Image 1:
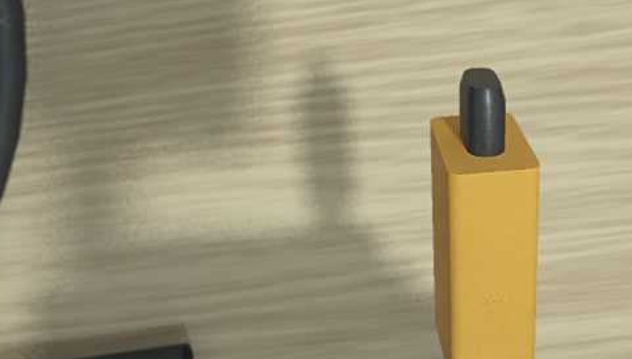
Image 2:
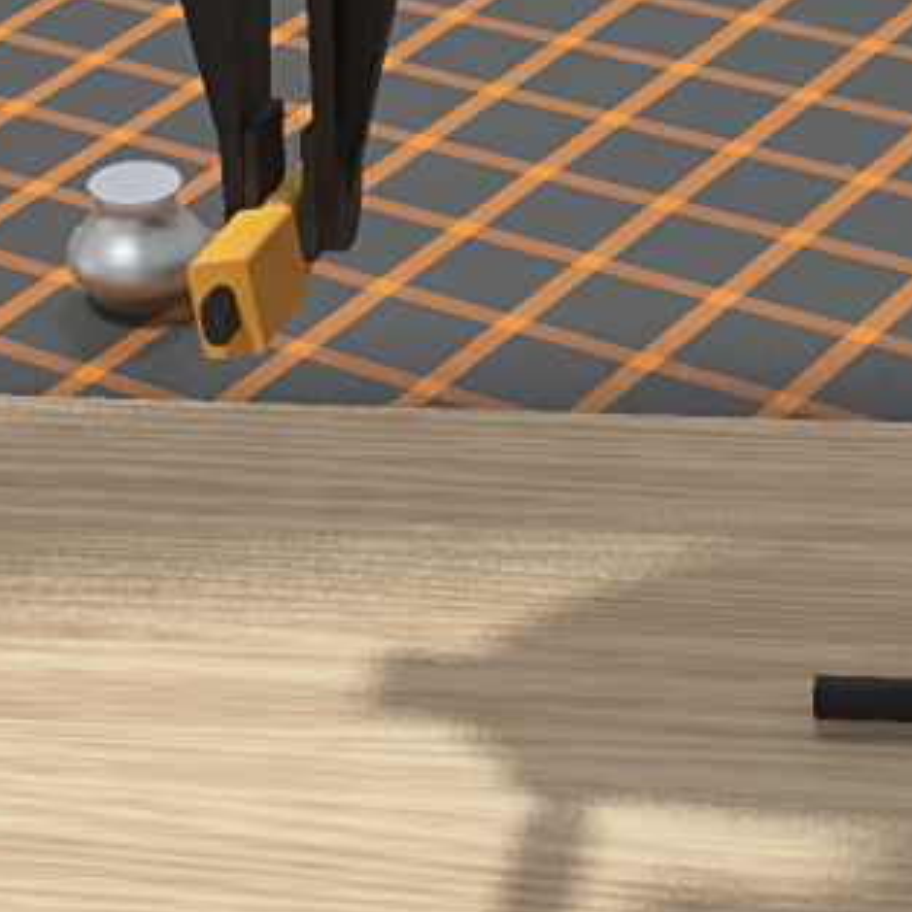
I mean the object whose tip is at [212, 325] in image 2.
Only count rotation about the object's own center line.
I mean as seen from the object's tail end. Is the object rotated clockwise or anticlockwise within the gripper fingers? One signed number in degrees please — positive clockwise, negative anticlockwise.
11
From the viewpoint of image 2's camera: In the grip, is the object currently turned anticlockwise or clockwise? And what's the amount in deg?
Anticlockwise, 11 degrees
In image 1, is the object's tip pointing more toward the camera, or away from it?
Toward
